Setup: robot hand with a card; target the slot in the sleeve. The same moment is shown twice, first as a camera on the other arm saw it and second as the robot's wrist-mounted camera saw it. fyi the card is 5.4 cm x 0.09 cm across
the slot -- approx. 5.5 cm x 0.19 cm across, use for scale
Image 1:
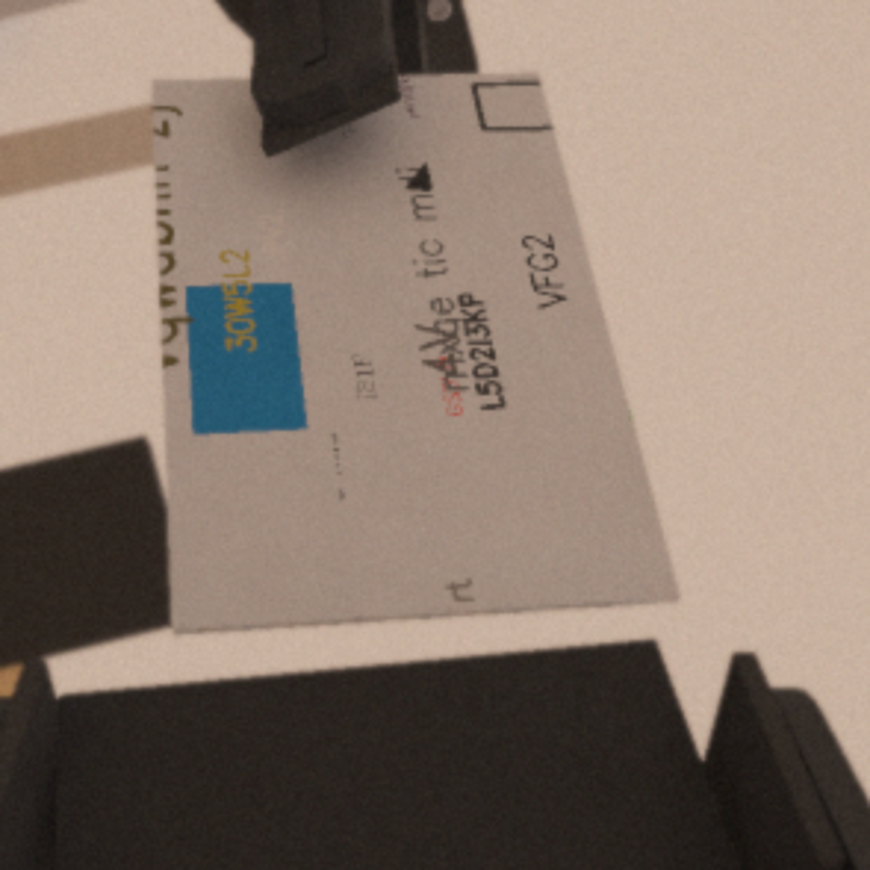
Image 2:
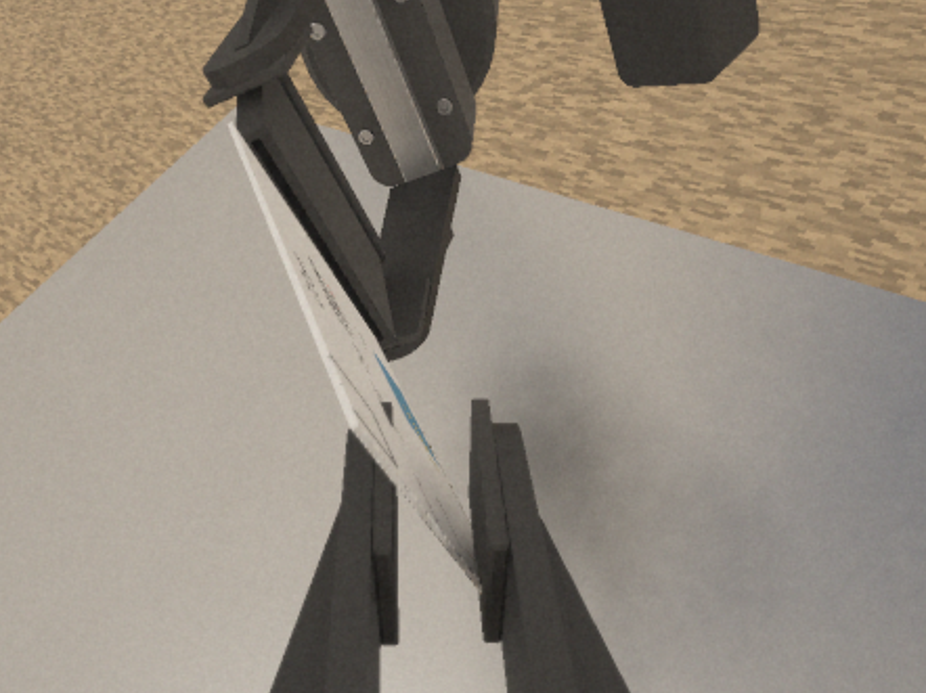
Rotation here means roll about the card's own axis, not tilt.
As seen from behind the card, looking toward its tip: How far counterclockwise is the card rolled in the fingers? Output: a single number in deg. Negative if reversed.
25
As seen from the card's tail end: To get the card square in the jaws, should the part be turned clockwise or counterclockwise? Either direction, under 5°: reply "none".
Clockwise
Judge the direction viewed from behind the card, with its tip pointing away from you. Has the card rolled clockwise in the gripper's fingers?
No
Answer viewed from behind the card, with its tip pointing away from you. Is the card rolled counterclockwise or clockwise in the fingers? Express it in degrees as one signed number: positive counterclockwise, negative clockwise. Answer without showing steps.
25
